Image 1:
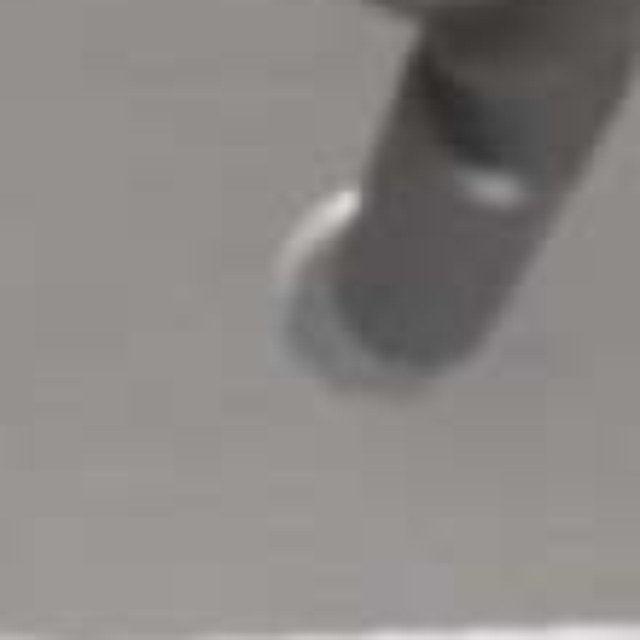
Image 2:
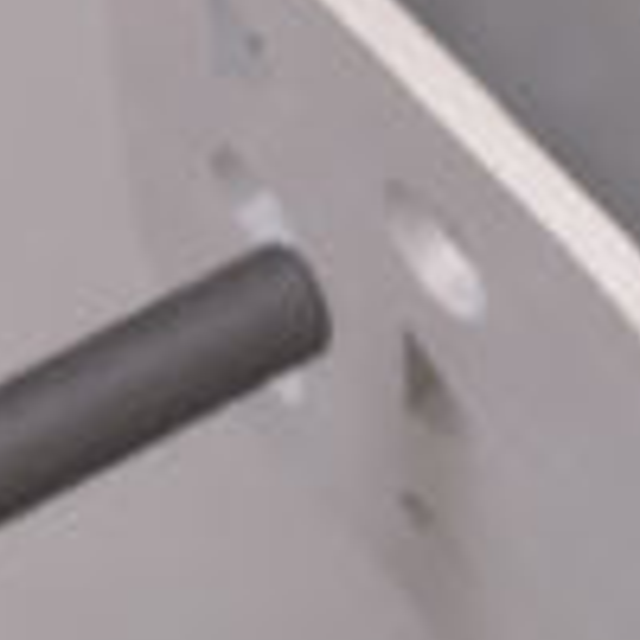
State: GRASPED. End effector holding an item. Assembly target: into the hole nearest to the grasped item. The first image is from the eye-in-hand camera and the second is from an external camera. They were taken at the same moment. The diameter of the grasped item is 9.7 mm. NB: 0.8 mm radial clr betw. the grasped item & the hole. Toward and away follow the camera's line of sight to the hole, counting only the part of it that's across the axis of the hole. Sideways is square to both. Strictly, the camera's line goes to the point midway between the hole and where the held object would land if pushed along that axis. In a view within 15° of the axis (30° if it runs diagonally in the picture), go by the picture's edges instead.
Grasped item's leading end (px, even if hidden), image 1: (416, 286)
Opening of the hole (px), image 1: (382, 296)
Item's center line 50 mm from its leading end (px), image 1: (537, 27)
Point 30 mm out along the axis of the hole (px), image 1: (346, 172)
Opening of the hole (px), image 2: (432, 250)
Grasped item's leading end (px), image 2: (309, 291)
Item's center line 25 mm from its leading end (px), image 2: (28, 439)
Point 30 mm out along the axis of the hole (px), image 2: (133, 468)
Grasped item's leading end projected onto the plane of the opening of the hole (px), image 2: (411, 216)
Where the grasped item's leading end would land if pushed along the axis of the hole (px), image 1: (426, 324)

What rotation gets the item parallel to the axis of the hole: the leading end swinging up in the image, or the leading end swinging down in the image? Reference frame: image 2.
Up

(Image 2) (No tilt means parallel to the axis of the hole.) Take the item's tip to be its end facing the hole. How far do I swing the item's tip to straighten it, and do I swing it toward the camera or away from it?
4°, away from the camera

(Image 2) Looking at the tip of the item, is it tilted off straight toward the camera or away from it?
Toward
